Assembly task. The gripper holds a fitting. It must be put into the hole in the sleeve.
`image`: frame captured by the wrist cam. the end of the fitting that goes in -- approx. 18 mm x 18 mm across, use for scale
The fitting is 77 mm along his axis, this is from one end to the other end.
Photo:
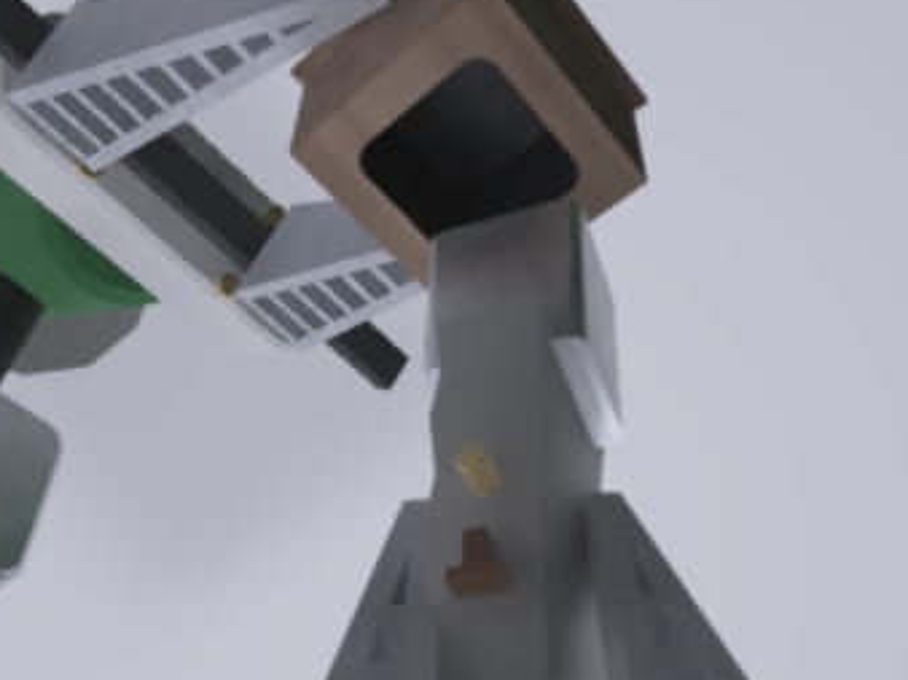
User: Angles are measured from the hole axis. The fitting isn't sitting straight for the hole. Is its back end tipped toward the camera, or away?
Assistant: Away

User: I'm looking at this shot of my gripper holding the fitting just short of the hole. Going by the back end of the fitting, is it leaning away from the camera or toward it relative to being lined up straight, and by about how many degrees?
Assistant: Away from the camera, 9°

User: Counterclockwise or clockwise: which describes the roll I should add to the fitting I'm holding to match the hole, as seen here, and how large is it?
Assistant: Counterclockwise, 20°.

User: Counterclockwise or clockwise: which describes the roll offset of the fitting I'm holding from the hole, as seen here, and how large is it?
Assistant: Clockwise, 20°.

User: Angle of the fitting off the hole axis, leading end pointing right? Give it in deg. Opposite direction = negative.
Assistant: 2

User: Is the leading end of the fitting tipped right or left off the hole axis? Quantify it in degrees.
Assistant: Right, 2°

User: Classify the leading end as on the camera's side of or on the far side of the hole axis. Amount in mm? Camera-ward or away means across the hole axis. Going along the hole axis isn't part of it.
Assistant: Far side, 8.0 mm

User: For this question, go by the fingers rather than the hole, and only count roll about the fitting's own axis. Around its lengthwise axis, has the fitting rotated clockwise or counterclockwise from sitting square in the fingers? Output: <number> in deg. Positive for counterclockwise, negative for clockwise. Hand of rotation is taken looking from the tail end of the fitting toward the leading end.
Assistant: 19

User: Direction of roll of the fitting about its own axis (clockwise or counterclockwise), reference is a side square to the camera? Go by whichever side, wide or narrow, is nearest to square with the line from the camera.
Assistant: Counterclockwise
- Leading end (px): (524, 270)
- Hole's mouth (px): (469, 168)
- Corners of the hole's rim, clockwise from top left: (348, 158), (481, 46), (589, 177), (459, 272)
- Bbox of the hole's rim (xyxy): [348, 46, 589, 272]
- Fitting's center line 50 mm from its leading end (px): (525, 637)
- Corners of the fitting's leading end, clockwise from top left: (431, 235), (575, 195), (612, 303), (480, 335)
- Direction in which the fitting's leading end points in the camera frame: [0.04, -0.84, 0.55]
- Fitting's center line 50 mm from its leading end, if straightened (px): (540, 586)
